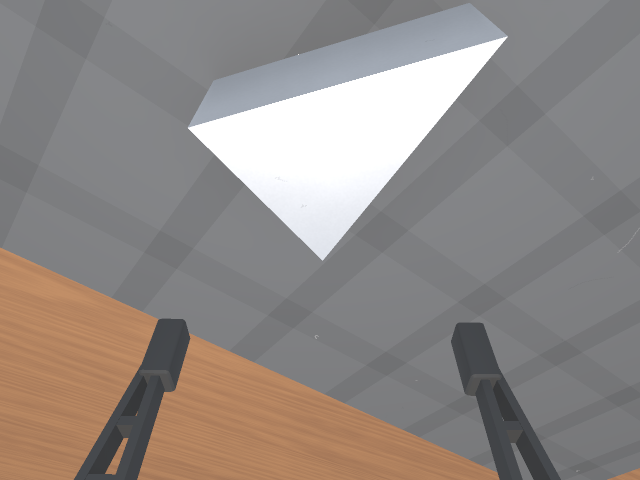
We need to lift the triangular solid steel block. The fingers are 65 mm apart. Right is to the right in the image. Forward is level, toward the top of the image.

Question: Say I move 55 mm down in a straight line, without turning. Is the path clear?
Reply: Yes.
